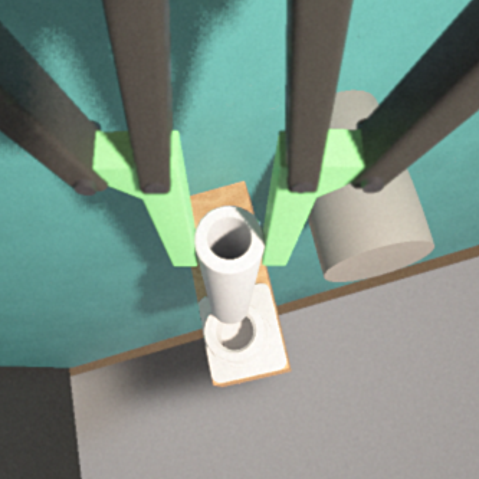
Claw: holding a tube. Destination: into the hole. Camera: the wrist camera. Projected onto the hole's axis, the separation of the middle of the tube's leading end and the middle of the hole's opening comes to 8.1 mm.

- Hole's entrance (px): (233, 330)
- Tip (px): (229, 305)
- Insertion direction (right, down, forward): [0.18, 0.24, 0.95]
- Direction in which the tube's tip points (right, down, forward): [0.00, 0.21, 0.98]
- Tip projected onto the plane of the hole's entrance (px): (232, 307)
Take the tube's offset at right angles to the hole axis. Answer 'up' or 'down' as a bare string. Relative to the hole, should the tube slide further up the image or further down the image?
down
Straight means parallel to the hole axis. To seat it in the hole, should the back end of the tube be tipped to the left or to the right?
left
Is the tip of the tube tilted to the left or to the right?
The tip is tilted to the left.
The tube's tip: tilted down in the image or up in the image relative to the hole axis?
Up
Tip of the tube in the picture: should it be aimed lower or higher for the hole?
lower
